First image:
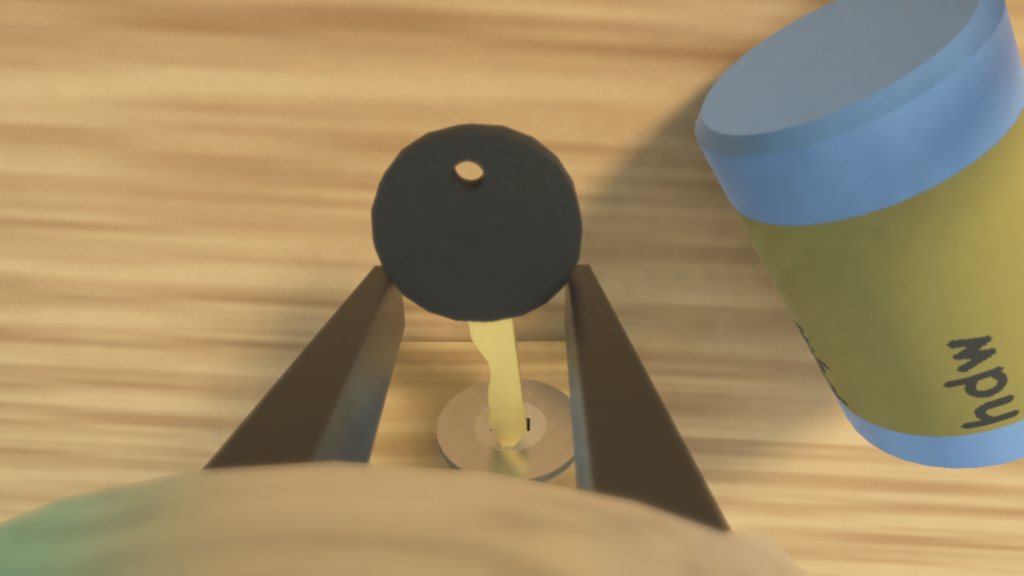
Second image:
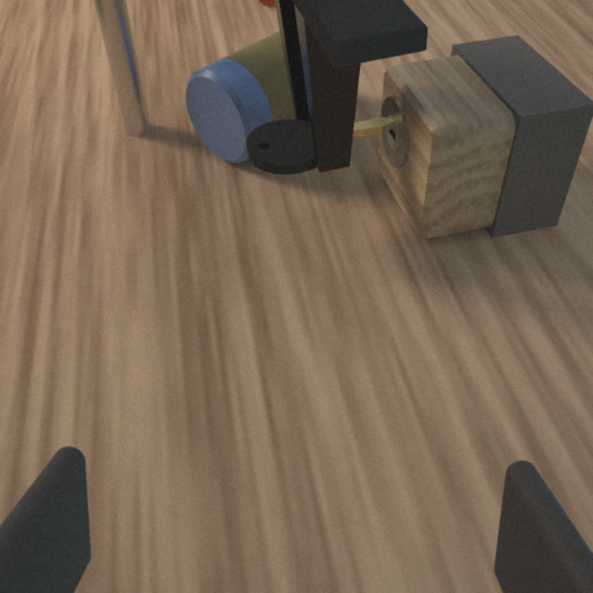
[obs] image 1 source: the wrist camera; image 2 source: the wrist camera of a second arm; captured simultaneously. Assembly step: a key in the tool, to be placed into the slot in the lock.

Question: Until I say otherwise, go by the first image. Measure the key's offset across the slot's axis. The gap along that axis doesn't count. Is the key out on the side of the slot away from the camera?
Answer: No

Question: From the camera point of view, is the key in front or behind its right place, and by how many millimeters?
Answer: In front, 4 mm

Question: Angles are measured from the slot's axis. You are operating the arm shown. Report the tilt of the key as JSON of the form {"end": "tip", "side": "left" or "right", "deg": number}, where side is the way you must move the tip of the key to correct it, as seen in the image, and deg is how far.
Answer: {"end": "tip", "side": "left", "deg": 5}
